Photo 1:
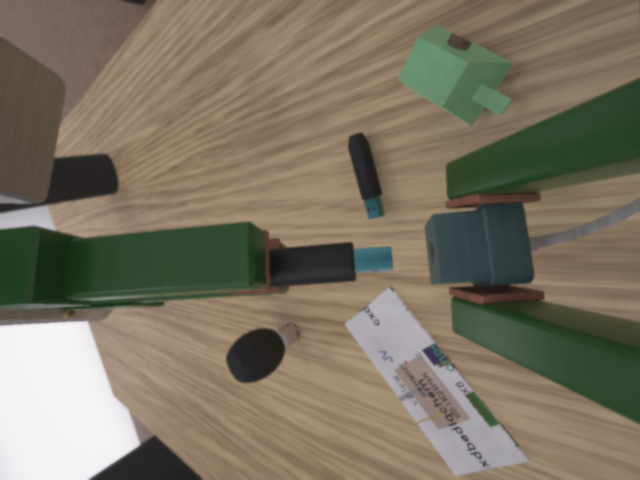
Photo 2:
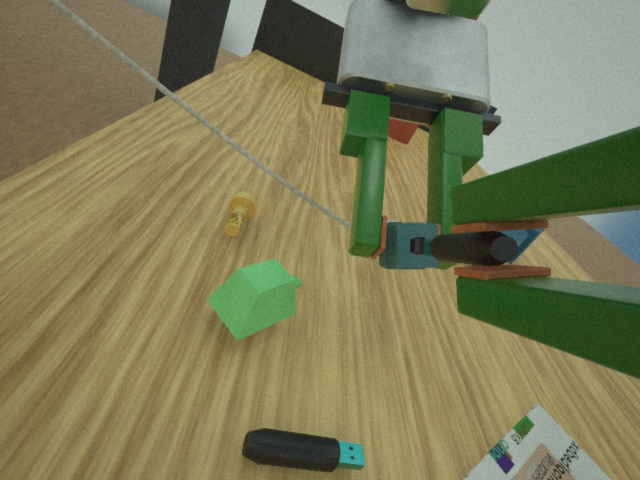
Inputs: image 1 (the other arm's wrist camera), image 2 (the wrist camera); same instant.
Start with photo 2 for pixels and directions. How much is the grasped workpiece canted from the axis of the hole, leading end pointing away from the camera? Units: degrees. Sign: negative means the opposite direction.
0

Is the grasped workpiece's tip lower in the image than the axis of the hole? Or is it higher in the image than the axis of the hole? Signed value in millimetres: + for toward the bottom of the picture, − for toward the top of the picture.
+0.7

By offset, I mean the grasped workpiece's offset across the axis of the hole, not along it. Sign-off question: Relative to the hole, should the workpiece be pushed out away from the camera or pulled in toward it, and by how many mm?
In toward the camera, 1.1 mm

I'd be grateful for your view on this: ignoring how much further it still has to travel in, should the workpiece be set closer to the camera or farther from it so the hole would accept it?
closer
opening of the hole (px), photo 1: x=431, y=251
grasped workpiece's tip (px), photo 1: x=391, y=258
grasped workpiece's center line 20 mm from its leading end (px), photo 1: x=330, y=263
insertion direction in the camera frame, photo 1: [0.98, -0.09, -0.16]
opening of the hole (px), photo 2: x=417, y=245
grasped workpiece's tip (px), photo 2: x=431, y=247
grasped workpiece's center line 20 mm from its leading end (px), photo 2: x=455, y=247
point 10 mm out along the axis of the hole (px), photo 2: x=427, y=245
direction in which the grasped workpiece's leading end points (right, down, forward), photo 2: [-0.13, 0.01, 0.99]
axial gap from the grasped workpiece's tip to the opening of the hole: 12.4 mm
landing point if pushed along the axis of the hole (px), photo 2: x=419, y=247
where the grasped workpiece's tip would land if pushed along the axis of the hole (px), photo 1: x=431, y=255
